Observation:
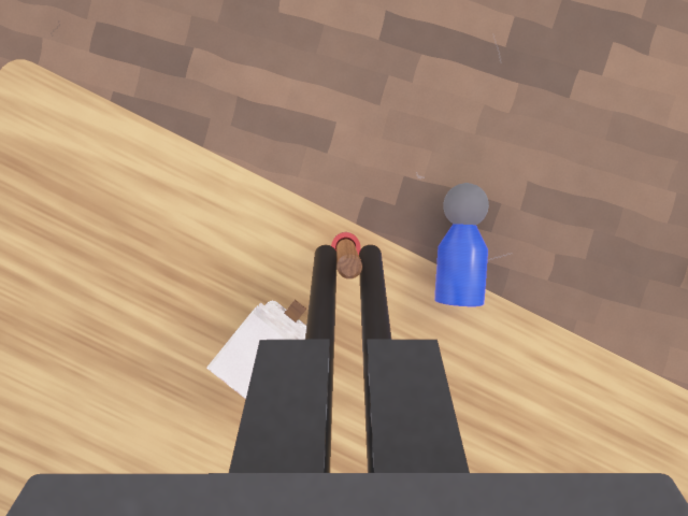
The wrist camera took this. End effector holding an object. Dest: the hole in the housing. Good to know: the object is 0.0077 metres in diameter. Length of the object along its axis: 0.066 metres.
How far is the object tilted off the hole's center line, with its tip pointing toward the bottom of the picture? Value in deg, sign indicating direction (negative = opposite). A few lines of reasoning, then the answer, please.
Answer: Tip at (345, 248)
50 mm back along its center line: (348, 261)
If it were straight, that would be at (346, 255)
The difference has a component of 5.6 px toward the bottom of the picture
At about 3.02 px/mm, that's 5.6 / 3.02 = 1.9 mm
Its back end leans asin(1.9 / 50) = 2° that way, so its tip points toward the top of the picture
Final answer: -2
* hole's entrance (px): (345, 247)
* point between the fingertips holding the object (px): (348, 256)
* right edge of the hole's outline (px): (356, 247)
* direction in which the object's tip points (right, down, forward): [-0.01, -0.10, 0.99]

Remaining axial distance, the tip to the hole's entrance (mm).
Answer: Hard to tell when looking along the axis: probably 3 to 29 mm. A look from the side would settle it.
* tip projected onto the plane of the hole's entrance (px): (345, 246)
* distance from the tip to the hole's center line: 0.5 mm
